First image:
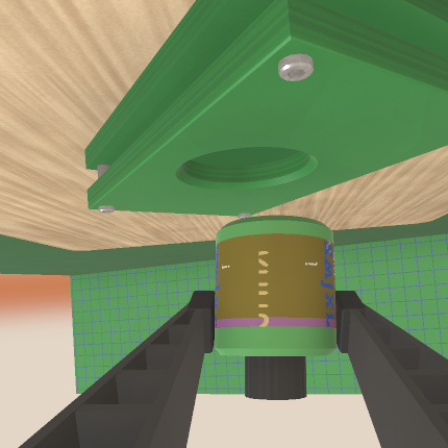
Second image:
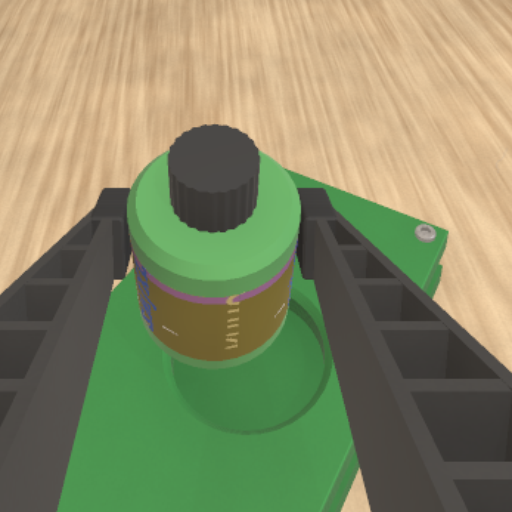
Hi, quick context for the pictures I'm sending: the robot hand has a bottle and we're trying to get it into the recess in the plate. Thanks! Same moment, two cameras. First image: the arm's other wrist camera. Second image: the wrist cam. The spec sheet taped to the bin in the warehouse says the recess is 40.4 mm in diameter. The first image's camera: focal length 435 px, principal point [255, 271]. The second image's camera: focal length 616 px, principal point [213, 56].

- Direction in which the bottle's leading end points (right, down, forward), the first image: [0.00, -0.99, 0.16]

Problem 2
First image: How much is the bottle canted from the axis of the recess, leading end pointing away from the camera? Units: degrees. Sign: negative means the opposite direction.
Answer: 6

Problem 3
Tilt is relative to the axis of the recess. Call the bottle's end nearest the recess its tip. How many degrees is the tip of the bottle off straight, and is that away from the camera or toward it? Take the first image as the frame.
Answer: 6°, away from the camera
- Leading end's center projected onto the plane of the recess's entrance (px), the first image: [269, 170]
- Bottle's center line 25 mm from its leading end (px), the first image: [274, 309]
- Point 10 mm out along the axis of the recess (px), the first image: [249, 203]
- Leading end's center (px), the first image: [274, 230]
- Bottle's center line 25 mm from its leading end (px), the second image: [213, 235]
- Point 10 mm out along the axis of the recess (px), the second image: [244, 321]
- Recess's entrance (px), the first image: [246, 171]

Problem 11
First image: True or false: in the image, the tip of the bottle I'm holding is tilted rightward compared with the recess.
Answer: True

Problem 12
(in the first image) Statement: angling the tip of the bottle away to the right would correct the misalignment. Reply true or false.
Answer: false

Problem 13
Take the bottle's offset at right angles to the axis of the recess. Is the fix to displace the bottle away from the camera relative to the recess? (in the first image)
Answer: No
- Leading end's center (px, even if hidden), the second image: [213, 297]
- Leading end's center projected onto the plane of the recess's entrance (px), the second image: [219, 344]
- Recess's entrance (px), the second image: [246, 345]

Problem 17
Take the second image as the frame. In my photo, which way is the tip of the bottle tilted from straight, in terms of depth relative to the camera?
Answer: Away from the camera

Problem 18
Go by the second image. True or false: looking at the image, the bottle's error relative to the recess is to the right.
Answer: False

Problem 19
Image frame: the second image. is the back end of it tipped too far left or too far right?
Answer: right

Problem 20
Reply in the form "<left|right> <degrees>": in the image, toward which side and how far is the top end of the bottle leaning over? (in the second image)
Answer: right 4
